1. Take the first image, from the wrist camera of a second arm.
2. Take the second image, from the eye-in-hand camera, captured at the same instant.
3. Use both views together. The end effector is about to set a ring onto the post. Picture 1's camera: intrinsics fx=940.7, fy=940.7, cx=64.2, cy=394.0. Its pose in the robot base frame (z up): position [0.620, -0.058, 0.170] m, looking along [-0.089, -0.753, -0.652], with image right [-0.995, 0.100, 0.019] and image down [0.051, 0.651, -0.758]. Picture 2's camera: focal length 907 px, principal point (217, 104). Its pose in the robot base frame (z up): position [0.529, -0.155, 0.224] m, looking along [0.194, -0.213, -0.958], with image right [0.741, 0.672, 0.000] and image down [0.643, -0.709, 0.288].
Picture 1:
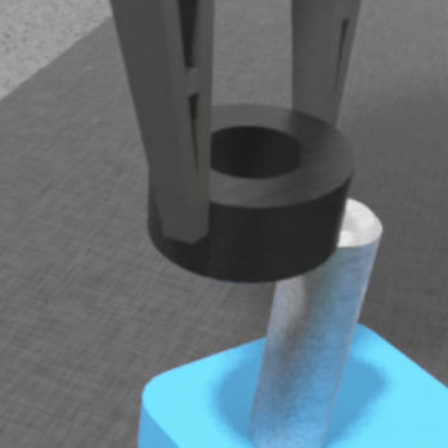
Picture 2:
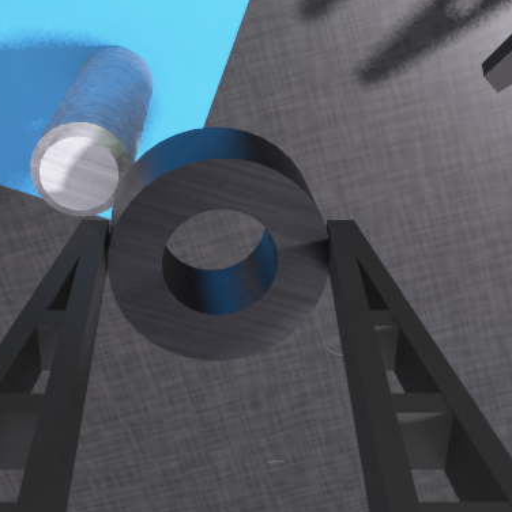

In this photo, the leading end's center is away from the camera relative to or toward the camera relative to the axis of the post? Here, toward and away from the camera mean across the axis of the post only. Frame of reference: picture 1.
Toward

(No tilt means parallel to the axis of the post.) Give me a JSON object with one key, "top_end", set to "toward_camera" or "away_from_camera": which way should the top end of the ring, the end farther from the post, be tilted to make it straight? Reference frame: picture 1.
{"top_end": "away_from_camera"}

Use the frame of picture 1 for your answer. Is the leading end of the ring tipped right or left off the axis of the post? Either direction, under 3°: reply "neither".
neither

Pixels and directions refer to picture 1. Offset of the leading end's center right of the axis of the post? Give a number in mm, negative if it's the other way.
-16.7

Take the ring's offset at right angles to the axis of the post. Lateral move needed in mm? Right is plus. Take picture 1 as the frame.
16.7 mm
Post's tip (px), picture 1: (337, 213)
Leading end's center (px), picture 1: (242, 226)
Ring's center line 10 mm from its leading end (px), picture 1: (247, 178)
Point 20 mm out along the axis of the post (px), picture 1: (361, 115)
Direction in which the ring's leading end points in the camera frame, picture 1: [0.04, 0.72, 0.69]
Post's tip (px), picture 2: (79, 174)
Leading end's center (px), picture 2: (212, 222)
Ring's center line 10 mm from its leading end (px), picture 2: (217, 248)
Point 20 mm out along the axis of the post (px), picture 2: (59, 221)
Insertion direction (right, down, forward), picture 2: [0.00, -0.29, 0.96]
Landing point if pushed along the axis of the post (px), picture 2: (213, 213)
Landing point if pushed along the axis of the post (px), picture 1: (239, 245)
